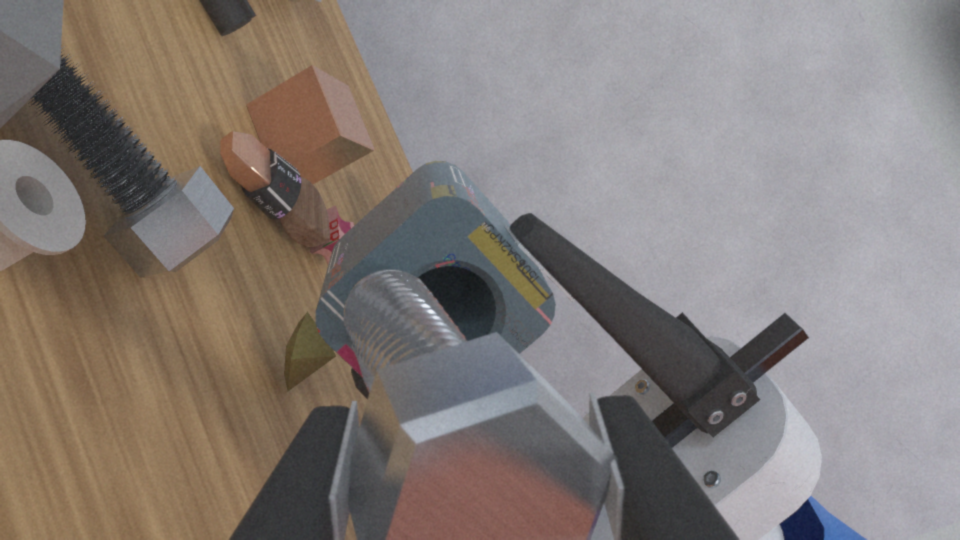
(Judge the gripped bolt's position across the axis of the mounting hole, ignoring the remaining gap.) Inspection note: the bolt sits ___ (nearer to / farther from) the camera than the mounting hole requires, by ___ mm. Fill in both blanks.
Nearer to, 2.9 mm
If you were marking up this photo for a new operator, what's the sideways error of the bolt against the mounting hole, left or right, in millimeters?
Left, 13.2 mm
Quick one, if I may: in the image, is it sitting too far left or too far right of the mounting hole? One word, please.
left
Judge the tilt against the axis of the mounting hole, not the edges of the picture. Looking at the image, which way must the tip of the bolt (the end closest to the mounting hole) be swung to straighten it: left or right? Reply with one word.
right
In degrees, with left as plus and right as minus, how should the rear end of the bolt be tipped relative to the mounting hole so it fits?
+11°
